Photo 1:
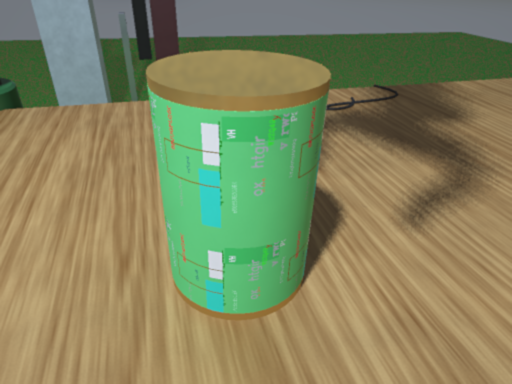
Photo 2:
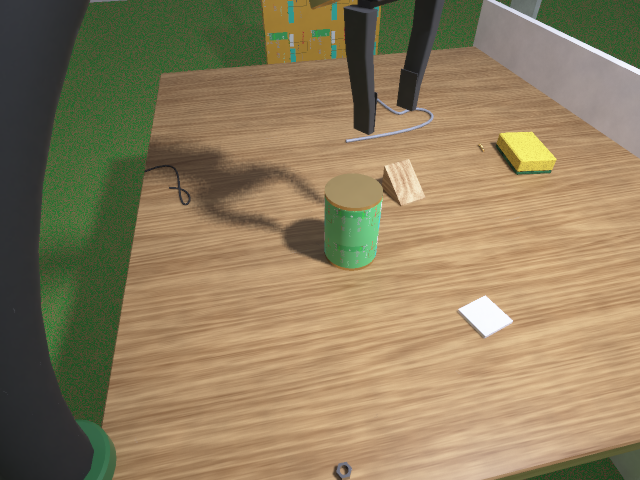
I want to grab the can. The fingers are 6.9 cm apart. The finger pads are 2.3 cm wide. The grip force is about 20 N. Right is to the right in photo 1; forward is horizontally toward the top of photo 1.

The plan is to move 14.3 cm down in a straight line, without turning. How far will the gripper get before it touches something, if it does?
About 8.9 cm
